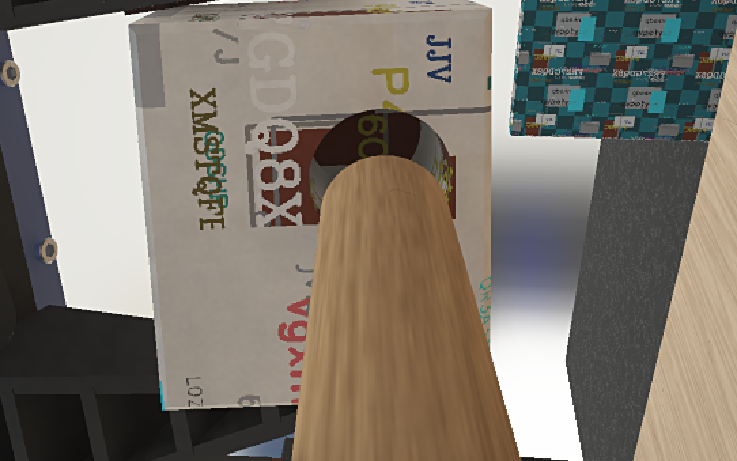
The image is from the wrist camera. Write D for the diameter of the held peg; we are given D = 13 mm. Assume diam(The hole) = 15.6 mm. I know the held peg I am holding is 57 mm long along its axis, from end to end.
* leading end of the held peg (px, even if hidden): [384, 214]
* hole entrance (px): [380, 179]
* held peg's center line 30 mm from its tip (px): [397, 372]
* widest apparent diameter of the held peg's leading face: 113 px
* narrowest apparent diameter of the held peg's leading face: 105 px
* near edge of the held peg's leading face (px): [366, 162]
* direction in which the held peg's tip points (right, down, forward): [0.07, -0.27, 0.96]
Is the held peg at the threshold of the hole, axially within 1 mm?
no
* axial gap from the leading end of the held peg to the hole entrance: 6.0 mm
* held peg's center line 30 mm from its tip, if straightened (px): [428, 351]
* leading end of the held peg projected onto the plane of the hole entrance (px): [378, 196]
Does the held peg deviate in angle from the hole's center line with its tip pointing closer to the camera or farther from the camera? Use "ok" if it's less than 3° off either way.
ok
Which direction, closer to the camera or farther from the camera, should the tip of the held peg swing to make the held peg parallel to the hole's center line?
farther
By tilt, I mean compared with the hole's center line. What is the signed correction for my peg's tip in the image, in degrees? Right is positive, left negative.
-4.8°
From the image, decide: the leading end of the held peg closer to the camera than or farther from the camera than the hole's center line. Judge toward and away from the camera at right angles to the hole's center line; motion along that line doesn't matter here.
farther
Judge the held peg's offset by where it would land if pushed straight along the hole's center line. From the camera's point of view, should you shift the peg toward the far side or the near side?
The near side
